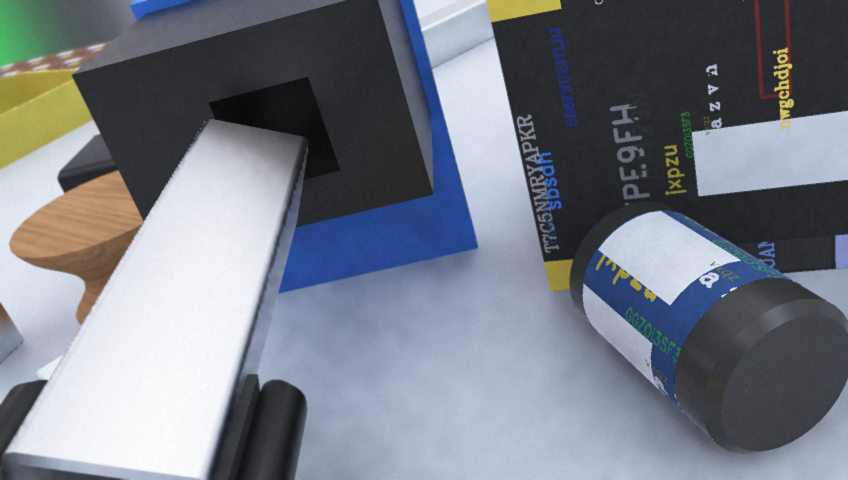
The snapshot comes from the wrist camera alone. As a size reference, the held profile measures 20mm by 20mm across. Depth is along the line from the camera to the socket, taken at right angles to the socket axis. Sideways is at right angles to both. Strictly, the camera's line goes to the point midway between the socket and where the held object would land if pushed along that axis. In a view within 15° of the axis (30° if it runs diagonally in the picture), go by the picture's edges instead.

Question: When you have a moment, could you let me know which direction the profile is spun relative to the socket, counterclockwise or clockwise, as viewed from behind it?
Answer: Clockwise
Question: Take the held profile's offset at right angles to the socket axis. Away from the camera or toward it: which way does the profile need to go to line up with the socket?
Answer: toward
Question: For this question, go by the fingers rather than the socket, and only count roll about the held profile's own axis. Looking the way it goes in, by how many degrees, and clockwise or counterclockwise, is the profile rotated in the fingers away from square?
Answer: It's rotated 12° clockwise away from square.
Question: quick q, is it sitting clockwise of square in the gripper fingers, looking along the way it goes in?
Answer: yes
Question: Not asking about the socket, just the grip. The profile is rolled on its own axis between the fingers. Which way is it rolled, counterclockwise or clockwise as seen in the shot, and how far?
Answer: Clockwise, 12°
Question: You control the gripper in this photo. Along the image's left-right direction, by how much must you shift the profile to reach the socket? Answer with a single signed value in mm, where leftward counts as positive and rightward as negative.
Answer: -1.5 mm
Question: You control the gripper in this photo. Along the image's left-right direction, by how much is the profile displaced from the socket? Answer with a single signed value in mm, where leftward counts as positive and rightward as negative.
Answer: +1.5 mm
